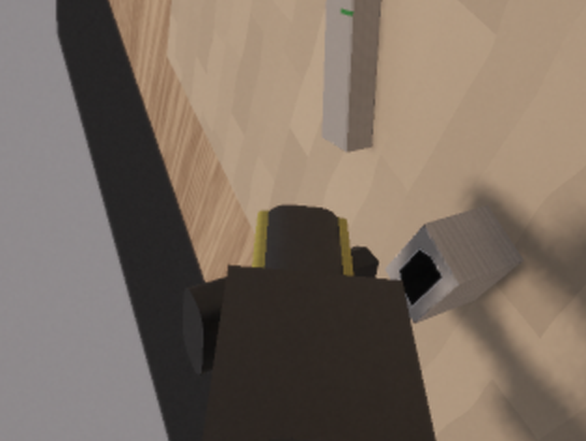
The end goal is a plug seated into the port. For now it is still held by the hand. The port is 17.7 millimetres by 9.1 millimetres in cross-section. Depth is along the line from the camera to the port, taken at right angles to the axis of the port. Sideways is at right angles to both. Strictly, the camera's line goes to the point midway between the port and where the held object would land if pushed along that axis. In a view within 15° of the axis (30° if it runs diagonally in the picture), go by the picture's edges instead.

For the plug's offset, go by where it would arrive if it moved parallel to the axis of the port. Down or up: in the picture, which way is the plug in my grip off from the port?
up
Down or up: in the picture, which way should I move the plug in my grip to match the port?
down
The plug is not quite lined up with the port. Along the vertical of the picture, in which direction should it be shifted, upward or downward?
Downward
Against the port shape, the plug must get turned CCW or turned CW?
CW
